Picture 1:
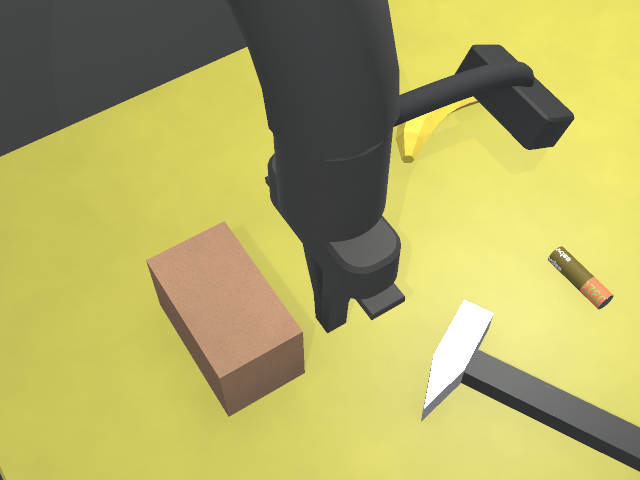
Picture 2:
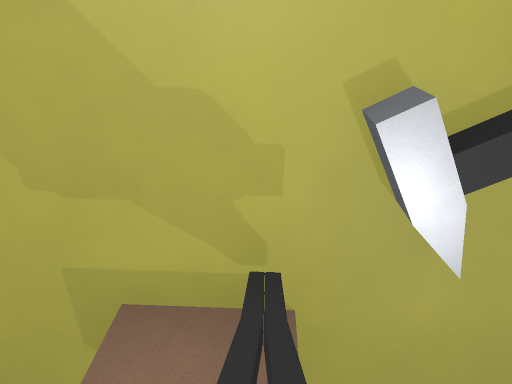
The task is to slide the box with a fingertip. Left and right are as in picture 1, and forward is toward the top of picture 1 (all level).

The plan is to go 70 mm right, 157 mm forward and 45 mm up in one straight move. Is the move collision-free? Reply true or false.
true
